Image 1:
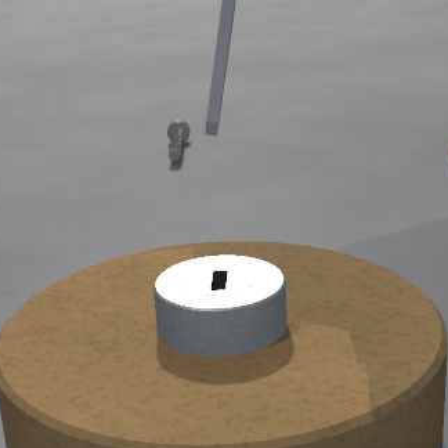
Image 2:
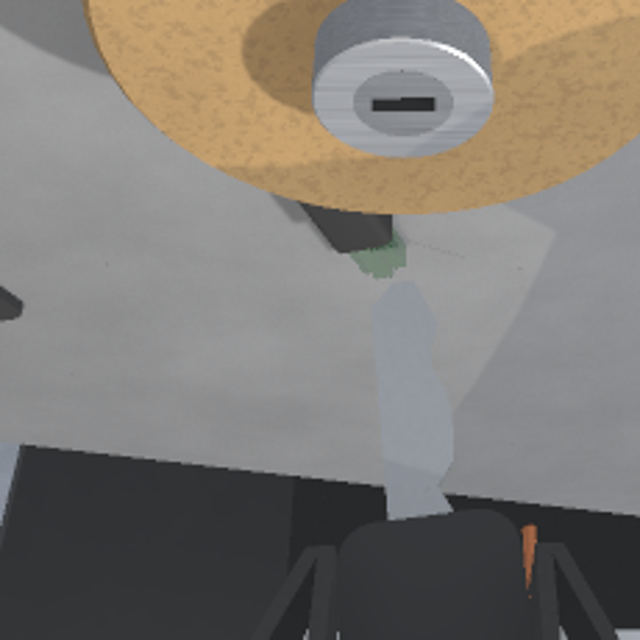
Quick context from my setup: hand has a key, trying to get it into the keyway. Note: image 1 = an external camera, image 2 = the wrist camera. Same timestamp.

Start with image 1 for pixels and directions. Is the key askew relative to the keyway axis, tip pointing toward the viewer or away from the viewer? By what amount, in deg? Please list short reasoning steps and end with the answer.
If it were straight, the key would be seen about 73° from end-on
It's seen about 78° from end-on
Its rear end leans 78 - 73 = 5° away from the viewer, so its tip points toward the viewer
Answer: 5° toward
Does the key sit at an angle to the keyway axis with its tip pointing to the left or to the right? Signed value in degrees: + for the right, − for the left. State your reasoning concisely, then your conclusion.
Tip at (211, 134)
20 mm back along its center line: (226, 22)
If it were straight, that would be at (205, 23)
The difference has a component of 21.3 px to the right
At about 5.68 px/mm, that's 21.3 / 5.68 = 3.8 mm
Its rear end leans asin(3.8 / 20) = 11° that way, so its tip points to the left
Answer: -11
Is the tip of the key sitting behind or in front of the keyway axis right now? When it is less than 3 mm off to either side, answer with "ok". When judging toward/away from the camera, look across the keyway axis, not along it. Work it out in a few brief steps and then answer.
Image 1: tip at (211, 134), keyway at (219, 280)
Image 2: tip at (403, 284), keyway at (403, 104)
Let g be the gap along the axis, d the offset away from image 1's camera, and s the offset to the right in image 1
s ≈ 0.0 mm
In image 1 it looks 27.0 mm out along the axis: 0.91 g + 0.41 d = 27.0
In image 2 it looks 0.0 mm across the axis (right is positive): 0.99 d + 0.11 s = 0.0
Solving: g = 29.7 mm, d = 0.0 mm
Answer: ok
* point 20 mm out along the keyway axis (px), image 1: (214, 183)
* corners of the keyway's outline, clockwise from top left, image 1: (213, 271), (227, 270), (225, 290), (210, 290)
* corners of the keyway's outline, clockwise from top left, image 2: (370, 98), (435, 97), (435, 110), (372, 111)
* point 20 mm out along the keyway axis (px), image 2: (403, 220)
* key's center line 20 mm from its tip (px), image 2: (418, 446)
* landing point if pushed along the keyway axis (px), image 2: (403, 104)
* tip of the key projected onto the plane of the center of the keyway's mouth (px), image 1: (219, 280)
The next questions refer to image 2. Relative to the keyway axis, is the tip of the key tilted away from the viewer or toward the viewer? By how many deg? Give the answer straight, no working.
10° toward
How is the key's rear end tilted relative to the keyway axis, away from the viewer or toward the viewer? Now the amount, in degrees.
10° away
